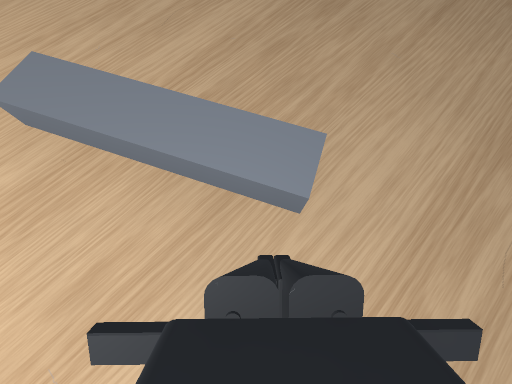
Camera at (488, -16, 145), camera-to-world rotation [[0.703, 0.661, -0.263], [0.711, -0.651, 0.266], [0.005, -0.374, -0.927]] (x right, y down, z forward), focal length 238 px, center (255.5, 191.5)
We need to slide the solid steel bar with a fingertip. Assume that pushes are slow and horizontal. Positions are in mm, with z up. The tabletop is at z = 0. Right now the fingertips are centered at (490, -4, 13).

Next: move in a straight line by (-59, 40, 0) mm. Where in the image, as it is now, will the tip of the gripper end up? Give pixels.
(249, 157)

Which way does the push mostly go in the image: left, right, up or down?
up

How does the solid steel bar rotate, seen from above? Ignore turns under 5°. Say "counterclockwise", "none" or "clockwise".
counterclockwise

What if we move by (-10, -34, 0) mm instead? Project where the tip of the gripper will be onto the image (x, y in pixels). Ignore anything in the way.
(213, 307)

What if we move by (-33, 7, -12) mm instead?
(241, 224)

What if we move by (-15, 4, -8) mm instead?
(259, 248)
